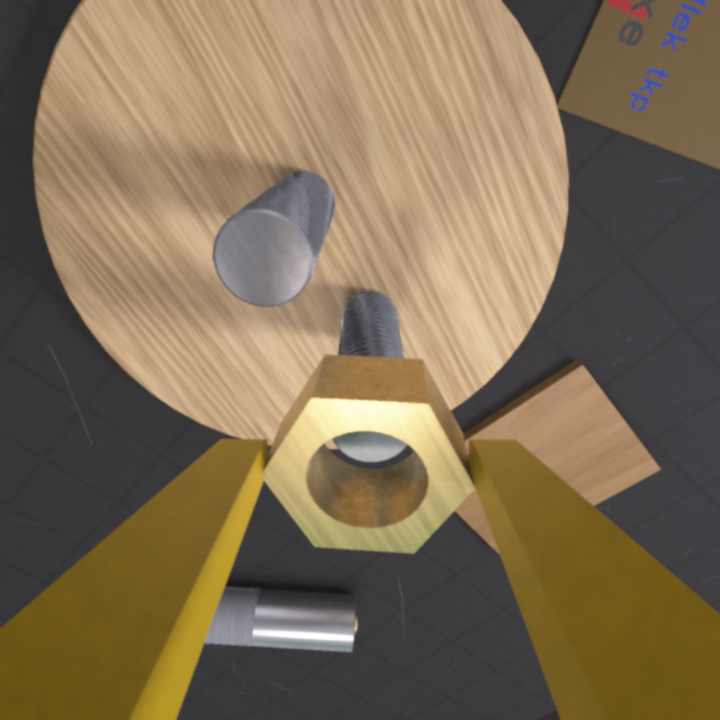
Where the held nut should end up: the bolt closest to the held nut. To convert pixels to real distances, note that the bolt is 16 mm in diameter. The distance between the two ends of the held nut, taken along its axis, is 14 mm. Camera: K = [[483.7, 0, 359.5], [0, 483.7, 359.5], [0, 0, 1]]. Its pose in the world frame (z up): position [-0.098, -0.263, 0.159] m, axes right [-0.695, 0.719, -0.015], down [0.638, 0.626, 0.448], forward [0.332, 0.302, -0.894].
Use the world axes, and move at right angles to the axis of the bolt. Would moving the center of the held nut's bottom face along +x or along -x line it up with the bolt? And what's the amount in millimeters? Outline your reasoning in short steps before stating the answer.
Move right ≈ 0.1 mm, along [-0.71, 0.71, 0.00]
Move to the far side ≈ 5.8 mm, along [0.71, 0.71, 0.00]
x: 0.1 × -0.71 + 5.8 × 0.71 = 4.0 mm
Answer: +x, 4.0 mm
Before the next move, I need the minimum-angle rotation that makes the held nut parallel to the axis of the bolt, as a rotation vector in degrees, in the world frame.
[-3, -1, 0]
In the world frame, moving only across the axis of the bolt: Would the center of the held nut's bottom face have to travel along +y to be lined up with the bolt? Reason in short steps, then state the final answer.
Move right ≈ 0.1 mm, along [-0.71, 0.71, 0.00]
Move to the far side ≈ 5.8 mm, along [0.71, 0.71, 0.00]
y: 0.1 × 0.71 + 5.8 × 0.71 = 4.2 mm
Answer: yes
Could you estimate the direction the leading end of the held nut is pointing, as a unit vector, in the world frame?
[-0.02, 0.05, -1.00]
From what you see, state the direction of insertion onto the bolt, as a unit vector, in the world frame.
[0.00, 0.00, -1.00]
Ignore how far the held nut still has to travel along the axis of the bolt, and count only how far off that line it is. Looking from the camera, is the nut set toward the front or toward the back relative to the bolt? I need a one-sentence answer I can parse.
It is set toward the front.
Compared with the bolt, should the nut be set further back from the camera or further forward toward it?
Further back
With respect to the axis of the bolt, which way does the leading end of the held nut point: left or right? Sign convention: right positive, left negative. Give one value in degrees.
3
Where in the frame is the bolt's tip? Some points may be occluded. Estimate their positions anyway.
(371, 429)
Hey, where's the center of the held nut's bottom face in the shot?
(370, 427)
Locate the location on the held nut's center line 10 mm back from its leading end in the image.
(367, 465)
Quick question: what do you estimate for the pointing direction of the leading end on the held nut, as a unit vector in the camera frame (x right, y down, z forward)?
[0.06, -0.43, 0.90]
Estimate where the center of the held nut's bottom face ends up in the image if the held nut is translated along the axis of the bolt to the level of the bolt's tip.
(370, 402)
